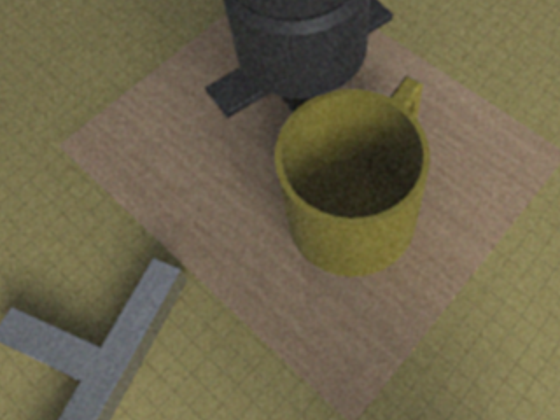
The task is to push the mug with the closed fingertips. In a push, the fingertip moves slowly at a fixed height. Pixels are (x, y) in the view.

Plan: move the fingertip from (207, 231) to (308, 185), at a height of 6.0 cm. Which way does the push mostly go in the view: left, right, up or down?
right

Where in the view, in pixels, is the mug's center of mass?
(357, 183)

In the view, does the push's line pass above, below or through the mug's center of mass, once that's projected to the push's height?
Through it

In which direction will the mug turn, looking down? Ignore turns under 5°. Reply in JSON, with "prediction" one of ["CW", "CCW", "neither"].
{"prediction": "neither"}
